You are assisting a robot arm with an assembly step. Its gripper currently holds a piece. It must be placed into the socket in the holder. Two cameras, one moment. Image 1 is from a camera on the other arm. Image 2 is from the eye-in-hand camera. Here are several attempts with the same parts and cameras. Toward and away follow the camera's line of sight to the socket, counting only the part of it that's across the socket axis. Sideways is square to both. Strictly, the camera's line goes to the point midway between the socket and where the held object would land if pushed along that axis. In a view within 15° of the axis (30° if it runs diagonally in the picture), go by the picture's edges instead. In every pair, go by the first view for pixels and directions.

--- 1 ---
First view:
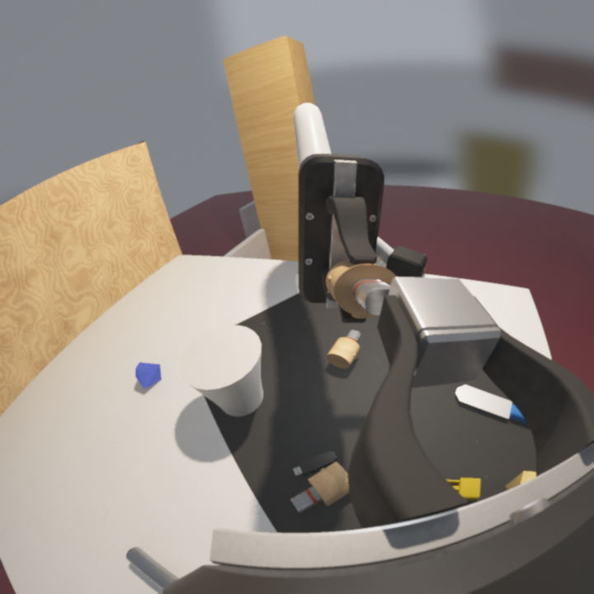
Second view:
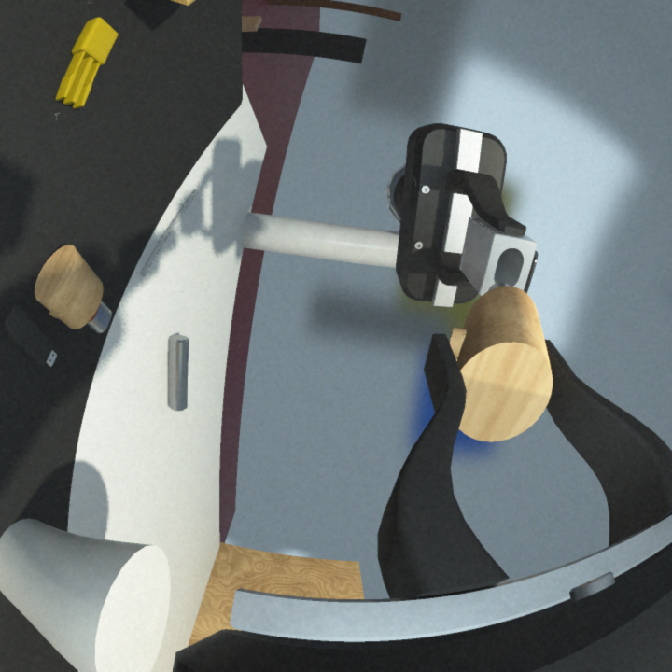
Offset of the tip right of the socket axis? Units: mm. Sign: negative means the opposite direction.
-11.7
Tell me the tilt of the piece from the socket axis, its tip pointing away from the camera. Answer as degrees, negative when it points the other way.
-19
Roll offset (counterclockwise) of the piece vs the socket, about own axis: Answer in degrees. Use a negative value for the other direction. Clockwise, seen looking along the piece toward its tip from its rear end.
0
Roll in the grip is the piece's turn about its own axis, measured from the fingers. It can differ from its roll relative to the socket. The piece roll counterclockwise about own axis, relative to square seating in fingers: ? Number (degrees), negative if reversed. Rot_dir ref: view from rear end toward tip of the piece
0
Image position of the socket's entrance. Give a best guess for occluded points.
[421, 302]
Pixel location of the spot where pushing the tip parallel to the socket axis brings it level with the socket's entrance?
[390, 316]
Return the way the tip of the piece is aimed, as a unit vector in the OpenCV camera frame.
[0.00, 0.21, -0.98]

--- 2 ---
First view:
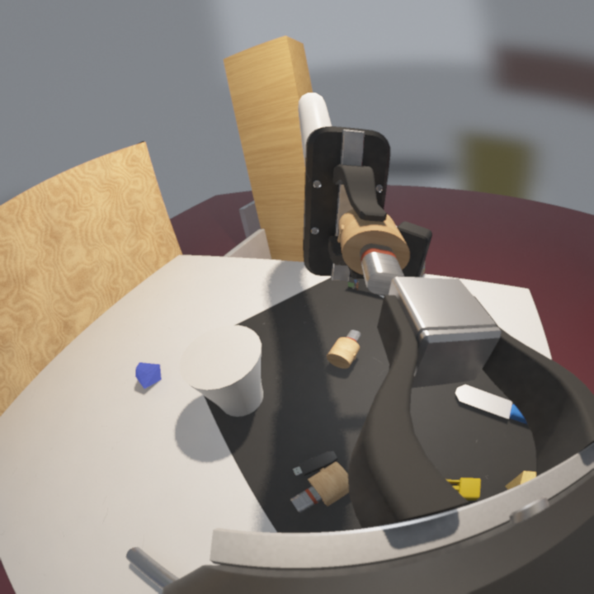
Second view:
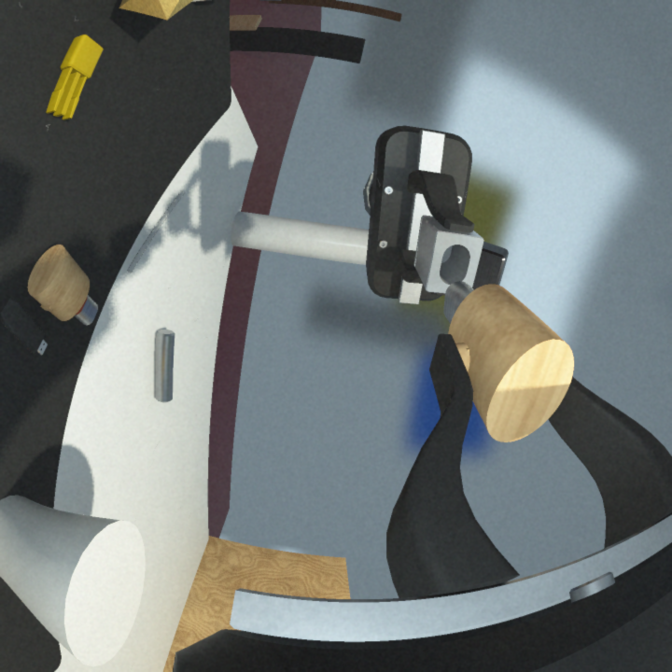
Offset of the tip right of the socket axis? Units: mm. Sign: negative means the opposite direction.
-7.9
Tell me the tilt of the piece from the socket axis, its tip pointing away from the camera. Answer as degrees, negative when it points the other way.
0
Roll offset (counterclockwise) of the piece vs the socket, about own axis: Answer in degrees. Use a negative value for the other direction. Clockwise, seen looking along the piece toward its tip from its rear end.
6
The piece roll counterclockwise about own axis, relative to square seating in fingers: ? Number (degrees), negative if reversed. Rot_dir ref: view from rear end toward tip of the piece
6
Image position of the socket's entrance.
[421, 302]
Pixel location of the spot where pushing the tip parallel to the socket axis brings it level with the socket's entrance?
[398, 307]
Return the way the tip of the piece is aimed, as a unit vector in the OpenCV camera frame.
[-0.08, 0.62, -0.78]

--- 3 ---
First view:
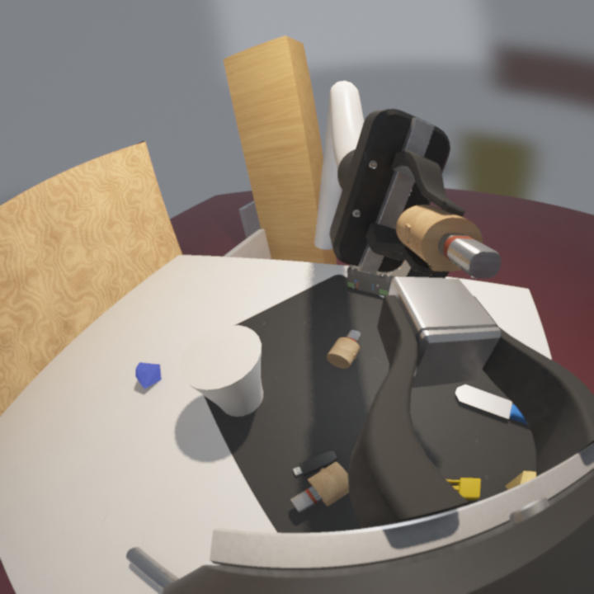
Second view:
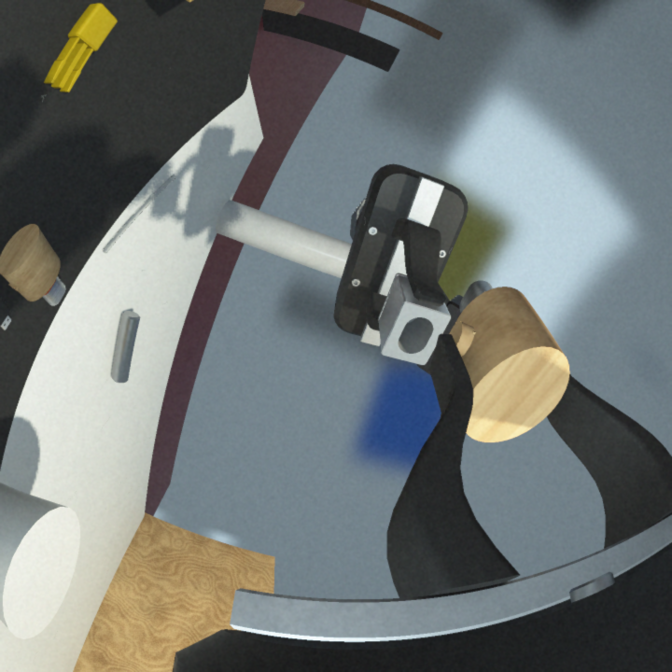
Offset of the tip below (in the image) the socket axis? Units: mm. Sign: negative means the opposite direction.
-26.5
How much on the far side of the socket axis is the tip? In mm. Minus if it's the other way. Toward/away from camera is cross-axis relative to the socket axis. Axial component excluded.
8.8
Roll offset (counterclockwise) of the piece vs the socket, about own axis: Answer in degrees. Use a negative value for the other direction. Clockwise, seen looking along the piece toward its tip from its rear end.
-2
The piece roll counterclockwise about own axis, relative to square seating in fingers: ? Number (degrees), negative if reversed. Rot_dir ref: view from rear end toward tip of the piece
-16
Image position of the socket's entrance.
[421, 302]
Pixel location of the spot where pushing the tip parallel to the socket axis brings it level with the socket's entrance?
[487, 266]
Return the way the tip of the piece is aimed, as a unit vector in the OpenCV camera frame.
[0.01, 0.47, -0.88]

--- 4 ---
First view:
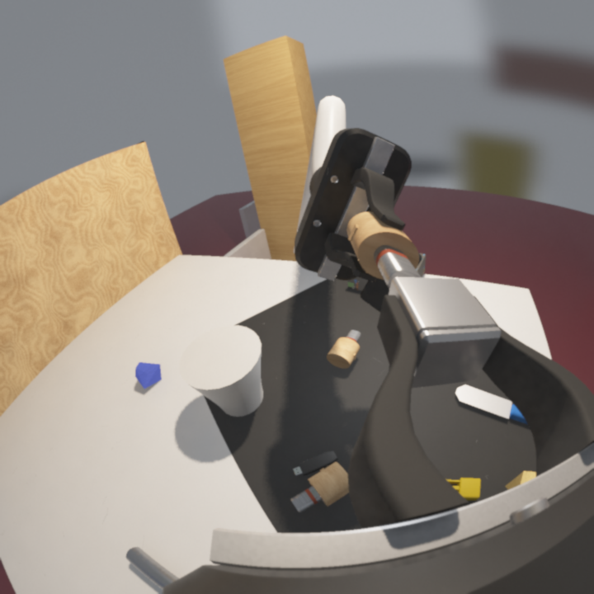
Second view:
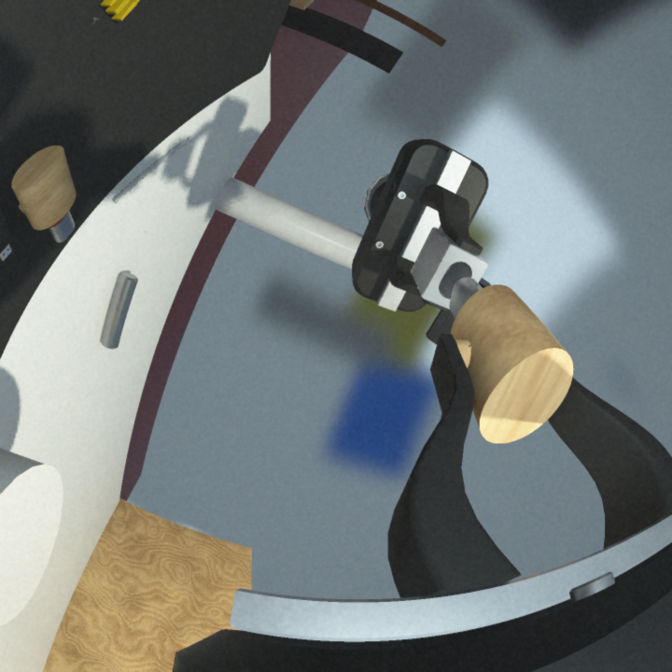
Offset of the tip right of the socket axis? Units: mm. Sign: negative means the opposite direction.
-1.3
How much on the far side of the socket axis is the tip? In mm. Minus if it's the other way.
1.7
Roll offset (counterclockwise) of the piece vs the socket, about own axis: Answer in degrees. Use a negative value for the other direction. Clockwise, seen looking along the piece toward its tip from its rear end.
19
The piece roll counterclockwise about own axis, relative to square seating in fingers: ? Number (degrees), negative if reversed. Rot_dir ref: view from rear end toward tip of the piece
0
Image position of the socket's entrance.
[421, 302]
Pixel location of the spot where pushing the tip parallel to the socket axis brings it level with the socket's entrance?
[420, 307]
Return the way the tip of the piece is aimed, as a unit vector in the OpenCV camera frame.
[-0.01, 0.58, -0.82]
